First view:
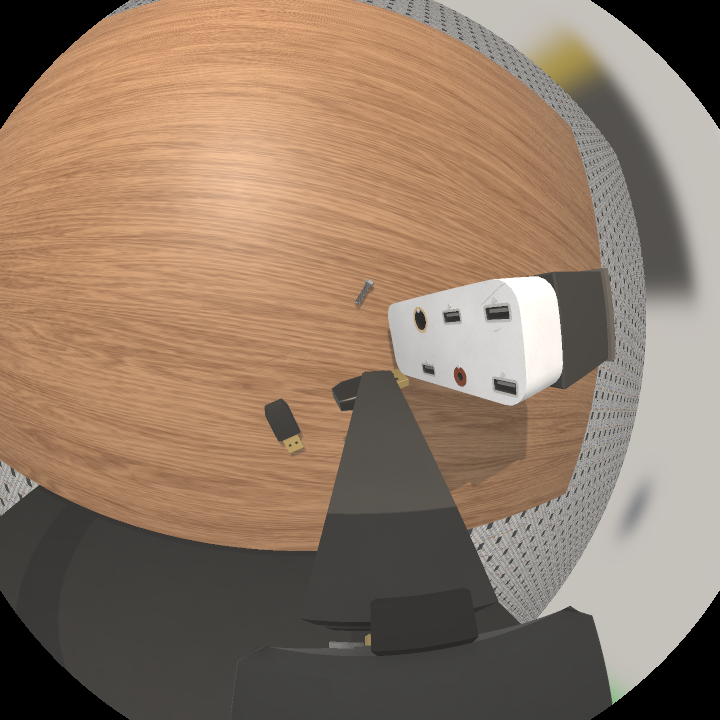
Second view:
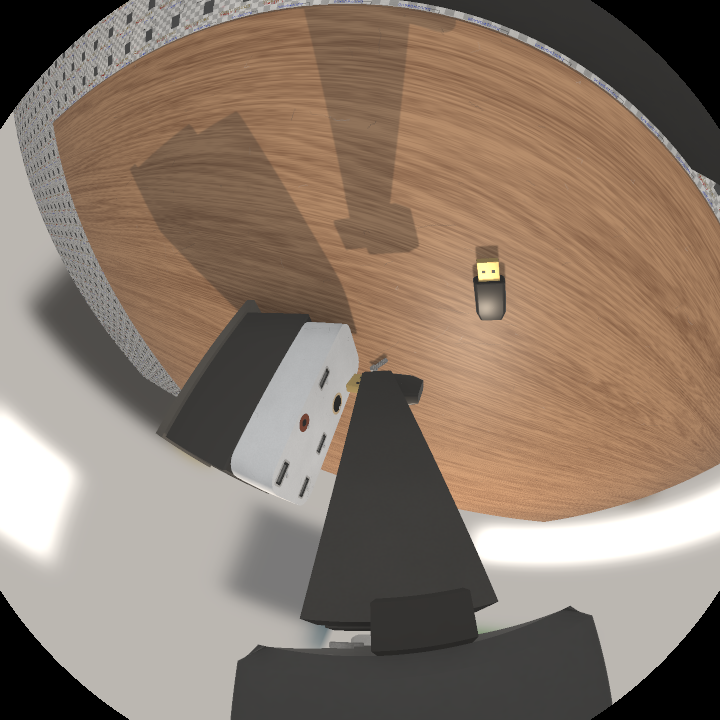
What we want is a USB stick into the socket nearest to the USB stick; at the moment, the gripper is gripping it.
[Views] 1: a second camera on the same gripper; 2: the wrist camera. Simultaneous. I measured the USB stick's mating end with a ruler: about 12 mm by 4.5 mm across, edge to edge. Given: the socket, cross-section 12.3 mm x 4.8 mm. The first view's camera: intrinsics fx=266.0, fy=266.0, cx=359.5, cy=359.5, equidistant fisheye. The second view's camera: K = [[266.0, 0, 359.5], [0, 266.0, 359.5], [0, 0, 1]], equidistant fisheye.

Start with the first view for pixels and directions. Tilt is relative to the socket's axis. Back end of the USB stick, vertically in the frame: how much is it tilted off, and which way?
2.8°, down
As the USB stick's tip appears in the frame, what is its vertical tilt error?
Tip tilted up
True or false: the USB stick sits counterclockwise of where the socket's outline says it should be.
False.
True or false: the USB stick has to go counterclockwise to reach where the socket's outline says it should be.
True.
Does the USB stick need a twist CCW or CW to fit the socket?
It needs a 21.6° twist CCW.
